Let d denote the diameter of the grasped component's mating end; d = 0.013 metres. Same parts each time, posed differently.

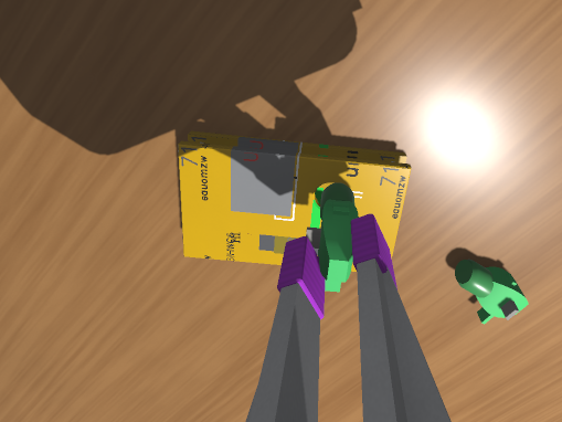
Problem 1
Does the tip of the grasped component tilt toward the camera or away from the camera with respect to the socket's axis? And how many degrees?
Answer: 0°

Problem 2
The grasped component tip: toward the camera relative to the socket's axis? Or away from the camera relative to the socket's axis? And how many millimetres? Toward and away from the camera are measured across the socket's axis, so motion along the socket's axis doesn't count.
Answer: Toward, 2.0 mm

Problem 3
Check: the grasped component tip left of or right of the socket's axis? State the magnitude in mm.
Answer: Right, 2.8 mm

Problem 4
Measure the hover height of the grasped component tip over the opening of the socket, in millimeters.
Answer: 0.1 mm

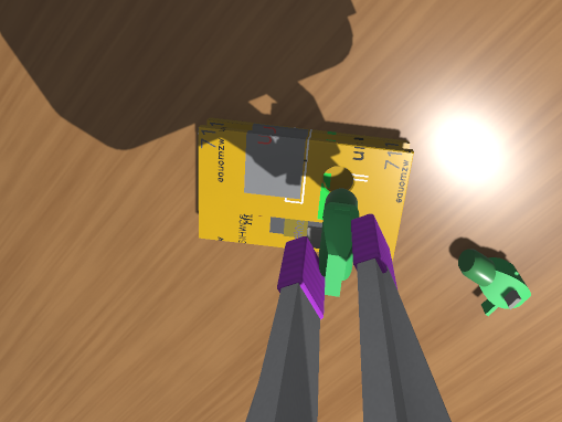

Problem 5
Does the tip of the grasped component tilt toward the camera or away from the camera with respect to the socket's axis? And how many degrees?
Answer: Away, 3°

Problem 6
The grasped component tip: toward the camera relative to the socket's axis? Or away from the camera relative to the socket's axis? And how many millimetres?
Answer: Away, 3.2 mm

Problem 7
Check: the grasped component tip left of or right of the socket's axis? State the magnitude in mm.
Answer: Right, 1.8 mm

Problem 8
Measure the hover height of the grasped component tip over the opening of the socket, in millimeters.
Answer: 9.3 mm

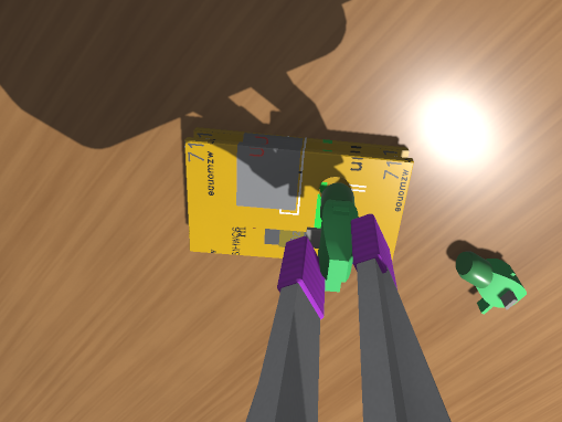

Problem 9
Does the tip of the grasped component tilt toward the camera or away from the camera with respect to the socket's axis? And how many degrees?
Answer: 0°

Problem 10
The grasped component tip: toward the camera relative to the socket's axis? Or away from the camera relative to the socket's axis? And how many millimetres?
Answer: Toward, 1.3 mm

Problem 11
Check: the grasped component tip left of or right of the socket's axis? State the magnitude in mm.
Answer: Right, 1.1 mm

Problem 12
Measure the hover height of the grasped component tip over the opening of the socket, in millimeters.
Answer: 3.2 mm

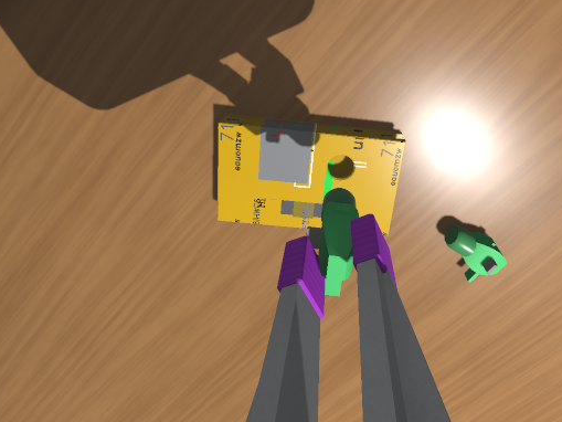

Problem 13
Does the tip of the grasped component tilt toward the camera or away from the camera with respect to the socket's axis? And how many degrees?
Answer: Away, 3°

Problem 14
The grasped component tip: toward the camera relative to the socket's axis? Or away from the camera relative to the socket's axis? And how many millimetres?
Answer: Toward, 2.5 mm

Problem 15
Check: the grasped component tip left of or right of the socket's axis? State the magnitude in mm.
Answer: Left, 0.9 mm

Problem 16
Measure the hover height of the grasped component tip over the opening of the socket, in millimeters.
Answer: 29.5 mm

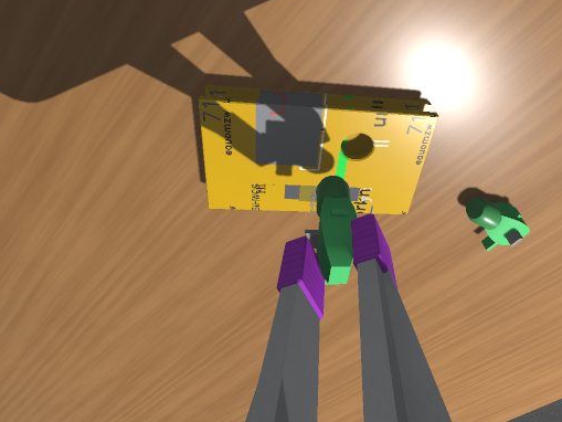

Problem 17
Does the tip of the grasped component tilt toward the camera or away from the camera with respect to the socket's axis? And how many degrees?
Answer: 0°

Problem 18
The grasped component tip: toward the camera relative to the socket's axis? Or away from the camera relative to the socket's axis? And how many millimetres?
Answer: Away, 10.4 mm

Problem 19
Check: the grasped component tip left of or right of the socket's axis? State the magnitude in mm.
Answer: Left, 11.8 mm

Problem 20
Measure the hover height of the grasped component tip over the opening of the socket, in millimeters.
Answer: 8.5 mm

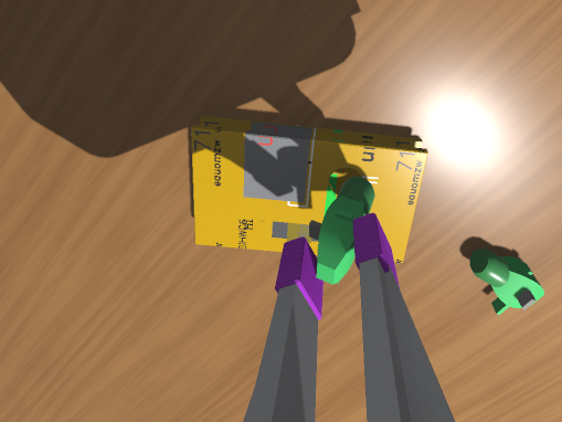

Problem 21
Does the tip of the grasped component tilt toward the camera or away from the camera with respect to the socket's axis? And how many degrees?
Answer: Toward, 10°

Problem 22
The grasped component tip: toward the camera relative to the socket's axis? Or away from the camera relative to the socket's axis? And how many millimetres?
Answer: Away, 0.6 mm

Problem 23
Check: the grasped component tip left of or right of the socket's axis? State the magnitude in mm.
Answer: Right, 5.6 mm

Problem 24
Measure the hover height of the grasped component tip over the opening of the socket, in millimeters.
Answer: 2.2 mm

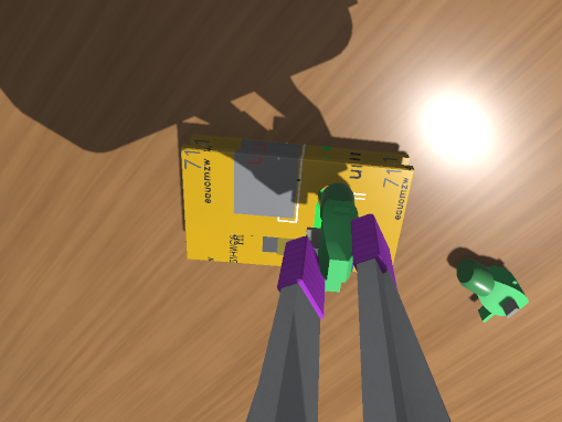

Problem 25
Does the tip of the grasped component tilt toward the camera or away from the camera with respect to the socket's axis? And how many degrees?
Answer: Away, 1°

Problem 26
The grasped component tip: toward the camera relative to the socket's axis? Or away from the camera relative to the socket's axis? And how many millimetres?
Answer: Toward, 2.9 mm

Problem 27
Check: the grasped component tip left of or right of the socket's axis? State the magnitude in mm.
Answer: Right, 1.5 mm

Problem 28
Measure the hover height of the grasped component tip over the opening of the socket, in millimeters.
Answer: 0.2 mm
